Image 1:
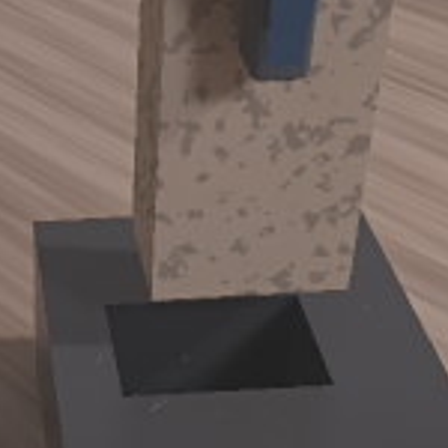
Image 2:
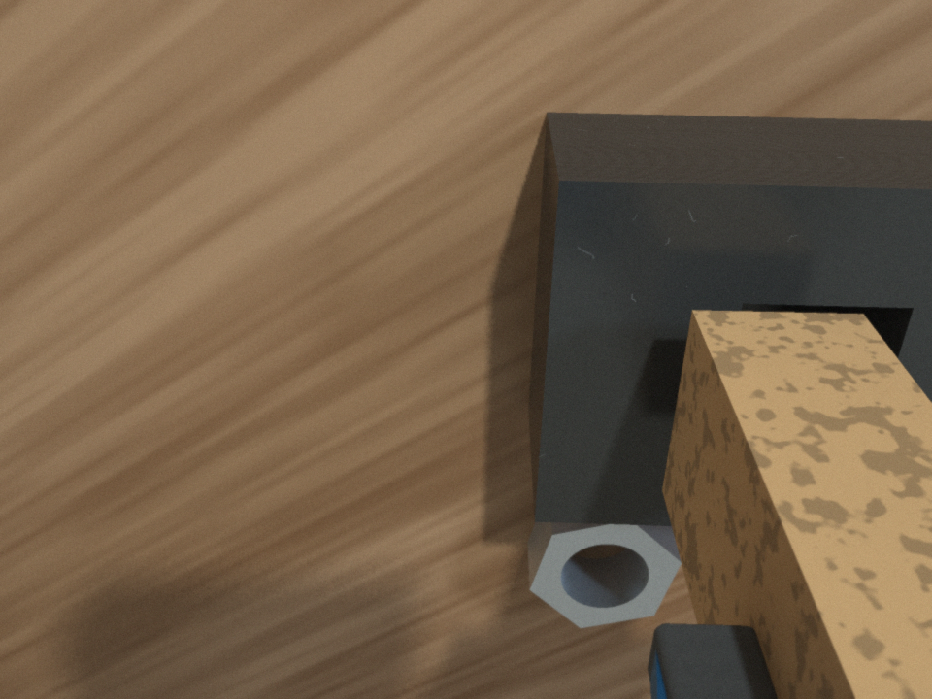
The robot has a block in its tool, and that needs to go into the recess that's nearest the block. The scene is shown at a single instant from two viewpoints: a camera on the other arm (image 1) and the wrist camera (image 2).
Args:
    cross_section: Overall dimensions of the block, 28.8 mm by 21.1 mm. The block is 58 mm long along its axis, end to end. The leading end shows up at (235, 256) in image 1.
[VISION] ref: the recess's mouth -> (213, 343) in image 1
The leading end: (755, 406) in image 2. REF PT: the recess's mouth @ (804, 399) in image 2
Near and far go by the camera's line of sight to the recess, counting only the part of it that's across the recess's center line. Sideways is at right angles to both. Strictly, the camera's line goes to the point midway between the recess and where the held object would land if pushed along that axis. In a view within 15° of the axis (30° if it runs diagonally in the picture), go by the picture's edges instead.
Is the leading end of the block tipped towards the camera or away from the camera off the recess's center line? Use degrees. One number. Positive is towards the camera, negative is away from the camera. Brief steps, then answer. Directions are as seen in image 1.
If it were straight, the block would be seen about 57° from end-on
It's seen about 56° from end-on
Its back end leans 57 - 56 = 1° towards the camera, so its leading end points away from the camera
Answer: -1
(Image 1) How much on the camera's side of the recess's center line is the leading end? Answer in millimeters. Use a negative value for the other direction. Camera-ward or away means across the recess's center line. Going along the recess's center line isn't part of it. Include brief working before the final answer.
Image 1: leading end at (235, 256), recess at (213, 343)
Image 2: leading end at (755, 406), recess at (804, 399)
Let g be the gap along the axis, d the offset away from image 1's camera, and s the offset to the right in image 1
s ≈ 2.0 mm
In image 1 it looks 13.6 mm out along the axis: 0.8 g + 0.6 d = 13.6
In image 2 it looks -1.8 mm out along the axis: 0.62 g - 0.58 d - 0.53 s = -1.8
Solving: g = 8.9 mm, d = 10.8 mm
Answer: -10.8
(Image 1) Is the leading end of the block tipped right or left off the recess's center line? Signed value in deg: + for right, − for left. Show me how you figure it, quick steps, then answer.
Leading end at (235, 256)
20 mm back along its center line: (245, 140)
If it were straight, that would be at (246, 140)
The difference has a component of 0.2 px left
At about 7.1 px/mm, that's 0.2 / 7.1 = 0.0 mm
Its back end leans asin(0.0 / 20) = 0° that way
Answer: 0
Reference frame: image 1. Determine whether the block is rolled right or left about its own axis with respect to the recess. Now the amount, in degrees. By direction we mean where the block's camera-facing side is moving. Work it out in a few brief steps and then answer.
Across its leading end, its midline runs from (141, 261) to (329, 250)
Matched to the recess, that would run from (141, 261) to (329, 250)
So it's rolled about 0°
Answer: 0 deg
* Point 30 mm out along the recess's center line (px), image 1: (228, 169)
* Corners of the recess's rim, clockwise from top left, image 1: (104, 304), (297, 294), (334, 385), (122, 396)
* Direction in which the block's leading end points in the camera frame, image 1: [0.06, 0.80, 0.60]
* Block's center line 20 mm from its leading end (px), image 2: (801, 506)
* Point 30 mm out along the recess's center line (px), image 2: (883, 546)
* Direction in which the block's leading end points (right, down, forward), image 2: [0.02, -0.51, 0.86]
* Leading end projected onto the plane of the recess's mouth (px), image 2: (739, 371)
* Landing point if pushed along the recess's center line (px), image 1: (230, 303)
